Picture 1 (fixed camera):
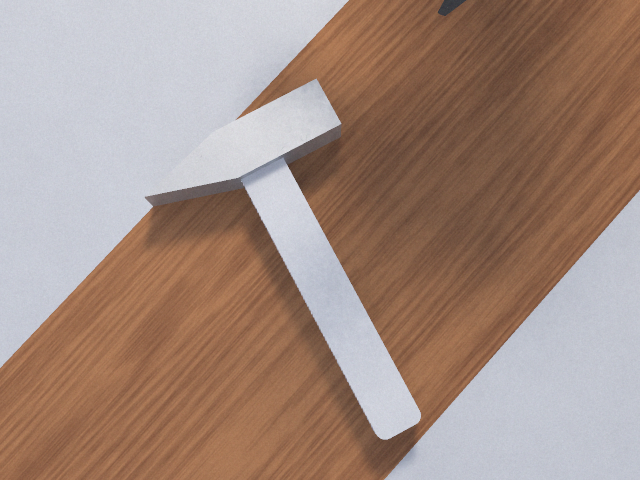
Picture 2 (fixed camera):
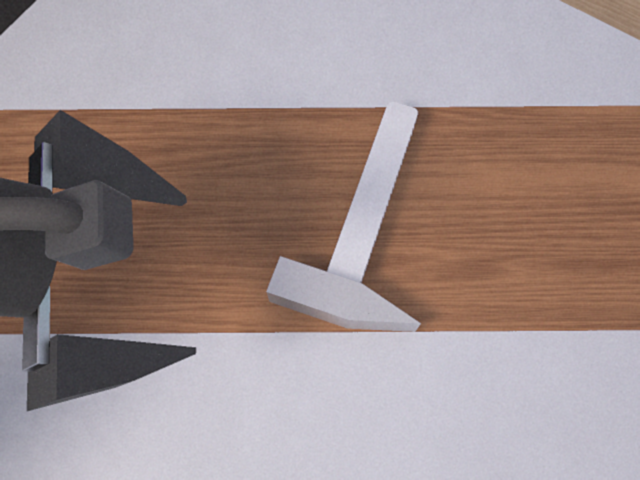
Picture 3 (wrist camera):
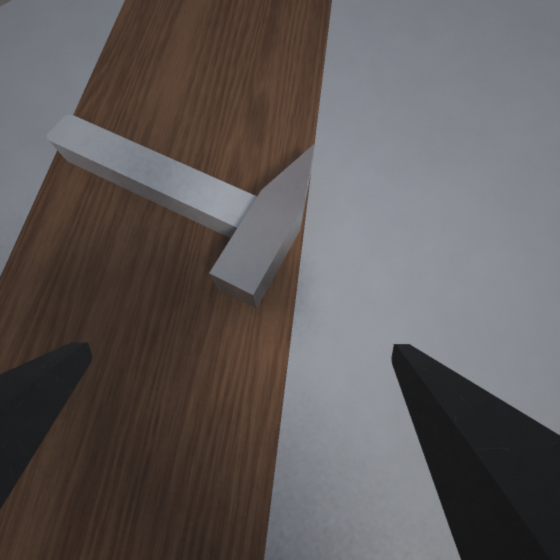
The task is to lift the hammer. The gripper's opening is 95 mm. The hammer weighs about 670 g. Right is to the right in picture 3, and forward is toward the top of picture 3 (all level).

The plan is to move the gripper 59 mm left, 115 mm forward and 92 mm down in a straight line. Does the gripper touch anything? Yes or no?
Yes
